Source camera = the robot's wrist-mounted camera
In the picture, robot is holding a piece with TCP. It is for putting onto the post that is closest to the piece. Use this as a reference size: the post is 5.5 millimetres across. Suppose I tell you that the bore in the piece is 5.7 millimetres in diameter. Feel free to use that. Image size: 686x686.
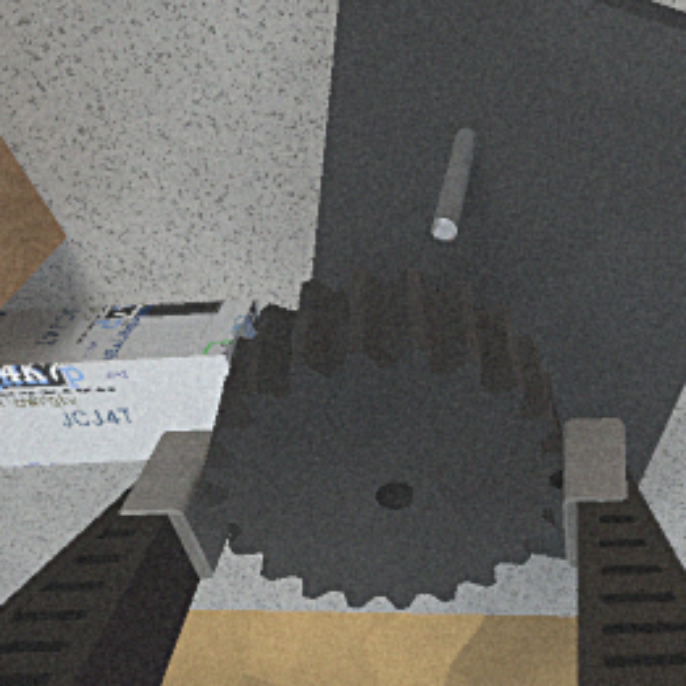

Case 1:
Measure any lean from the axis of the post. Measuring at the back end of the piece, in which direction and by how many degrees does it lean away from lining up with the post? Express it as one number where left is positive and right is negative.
-9°
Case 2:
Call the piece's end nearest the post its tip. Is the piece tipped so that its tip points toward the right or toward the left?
Its tip points toward the left.
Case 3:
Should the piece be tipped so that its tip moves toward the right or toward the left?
Its tip should move toward the right.
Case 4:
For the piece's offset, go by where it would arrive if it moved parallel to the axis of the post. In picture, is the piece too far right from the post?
No
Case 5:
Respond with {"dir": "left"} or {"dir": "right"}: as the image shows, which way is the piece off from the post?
{"dir": "left"}
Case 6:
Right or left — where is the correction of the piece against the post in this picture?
Right
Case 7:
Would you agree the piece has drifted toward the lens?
No
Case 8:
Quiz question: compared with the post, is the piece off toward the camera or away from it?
Away from it
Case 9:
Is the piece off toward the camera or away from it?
away
